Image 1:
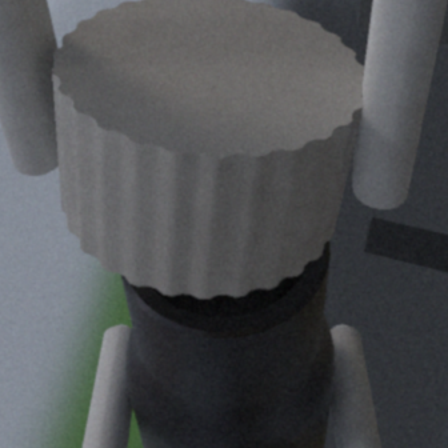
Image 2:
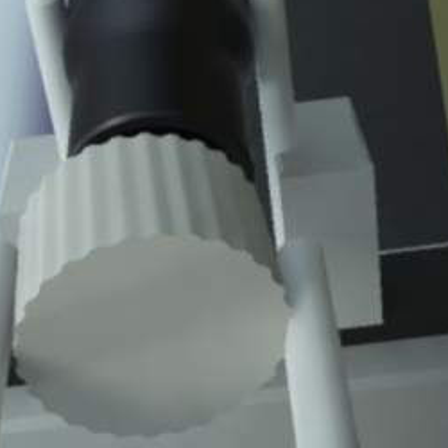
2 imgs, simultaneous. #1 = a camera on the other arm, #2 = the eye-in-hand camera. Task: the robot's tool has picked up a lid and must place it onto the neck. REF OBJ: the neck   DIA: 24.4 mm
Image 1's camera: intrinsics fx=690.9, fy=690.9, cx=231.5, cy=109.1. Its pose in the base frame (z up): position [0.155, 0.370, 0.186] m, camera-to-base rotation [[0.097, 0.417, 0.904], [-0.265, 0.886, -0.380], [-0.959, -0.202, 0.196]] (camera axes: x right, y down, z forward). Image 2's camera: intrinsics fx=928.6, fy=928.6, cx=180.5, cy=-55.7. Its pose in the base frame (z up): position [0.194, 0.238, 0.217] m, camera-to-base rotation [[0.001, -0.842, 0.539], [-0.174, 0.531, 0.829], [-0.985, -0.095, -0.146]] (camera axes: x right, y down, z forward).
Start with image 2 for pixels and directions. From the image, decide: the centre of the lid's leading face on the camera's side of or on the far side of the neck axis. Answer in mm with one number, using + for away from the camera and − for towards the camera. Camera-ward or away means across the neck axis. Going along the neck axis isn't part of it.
0
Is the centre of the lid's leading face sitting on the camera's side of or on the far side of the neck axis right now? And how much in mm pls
0 mm
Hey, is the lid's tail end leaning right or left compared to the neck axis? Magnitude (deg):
6° right
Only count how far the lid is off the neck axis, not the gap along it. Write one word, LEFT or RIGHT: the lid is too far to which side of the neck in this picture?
LEFT
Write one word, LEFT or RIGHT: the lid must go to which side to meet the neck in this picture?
RIGHT
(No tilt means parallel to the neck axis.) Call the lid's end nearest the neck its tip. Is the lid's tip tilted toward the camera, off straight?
No.
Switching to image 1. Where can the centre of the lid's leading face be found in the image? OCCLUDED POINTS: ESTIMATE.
(201, 190)
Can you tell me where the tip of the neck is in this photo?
(223, 240)
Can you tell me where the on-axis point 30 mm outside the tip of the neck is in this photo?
(211, 22)
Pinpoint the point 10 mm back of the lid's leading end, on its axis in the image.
(208, 114)
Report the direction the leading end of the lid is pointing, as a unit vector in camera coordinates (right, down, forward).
[-0.09, 0.82, 0.56]
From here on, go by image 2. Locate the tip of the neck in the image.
(159, 182)
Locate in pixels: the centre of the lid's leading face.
(142, 233)
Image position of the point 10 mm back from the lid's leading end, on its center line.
(149, 296)
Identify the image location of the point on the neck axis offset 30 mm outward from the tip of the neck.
(160, 409)
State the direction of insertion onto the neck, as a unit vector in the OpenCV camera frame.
[-0.02, -0.55, 0.84]
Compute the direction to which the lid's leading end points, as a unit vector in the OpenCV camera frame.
[-0.12, -0.42, 0.90]
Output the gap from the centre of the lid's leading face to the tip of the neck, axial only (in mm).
8
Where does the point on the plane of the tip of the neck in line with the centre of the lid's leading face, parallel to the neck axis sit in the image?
(142, 182)
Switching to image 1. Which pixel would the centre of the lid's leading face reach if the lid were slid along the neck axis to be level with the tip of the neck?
(205, 237)
